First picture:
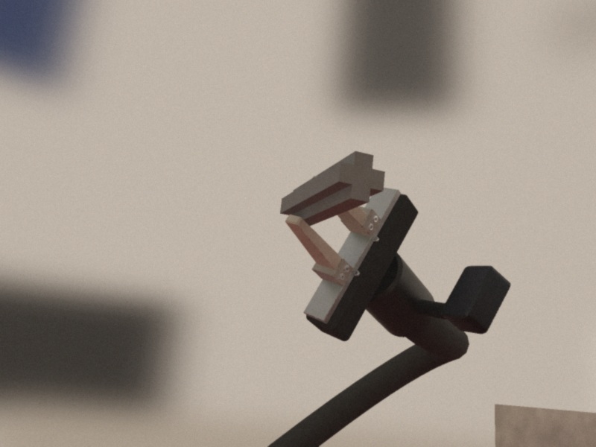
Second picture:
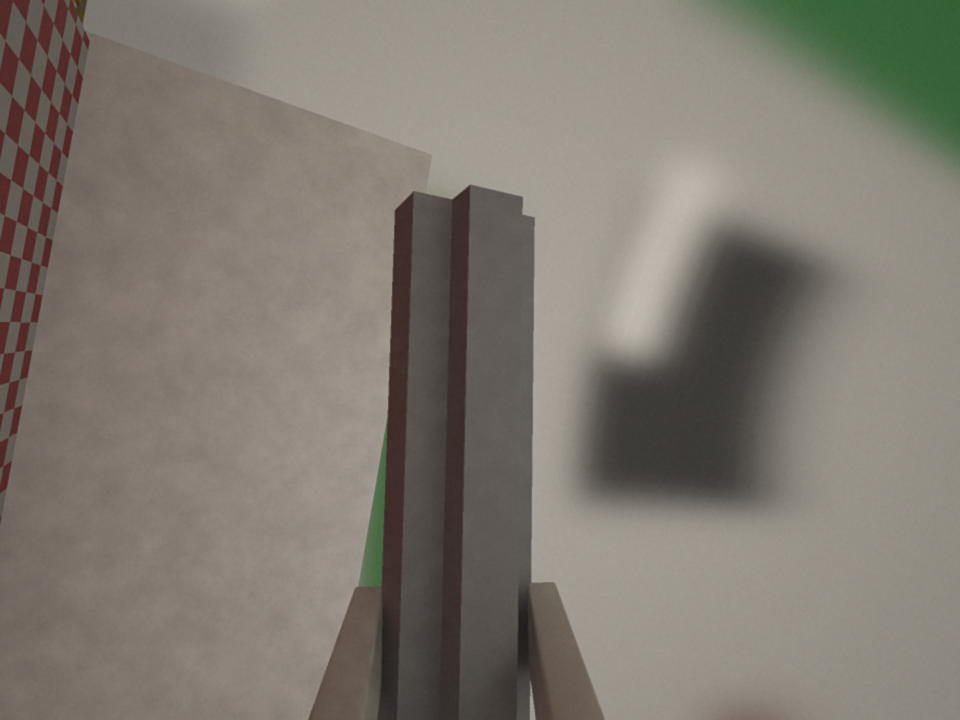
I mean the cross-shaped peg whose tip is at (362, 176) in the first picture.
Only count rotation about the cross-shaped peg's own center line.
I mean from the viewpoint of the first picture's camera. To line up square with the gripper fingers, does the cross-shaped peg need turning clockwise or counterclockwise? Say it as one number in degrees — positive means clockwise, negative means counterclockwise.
25
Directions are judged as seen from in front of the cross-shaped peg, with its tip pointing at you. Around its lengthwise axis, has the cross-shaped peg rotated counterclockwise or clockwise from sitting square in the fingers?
counterclockwise
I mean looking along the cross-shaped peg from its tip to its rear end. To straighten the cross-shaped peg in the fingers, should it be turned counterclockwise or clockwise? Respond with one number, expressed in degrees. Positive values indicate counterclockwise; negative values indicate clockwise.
-25
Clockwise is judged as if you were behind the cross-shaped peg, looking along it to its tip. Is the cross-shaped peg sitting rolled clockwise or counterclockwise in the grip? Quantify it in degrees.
clockwise, 25°
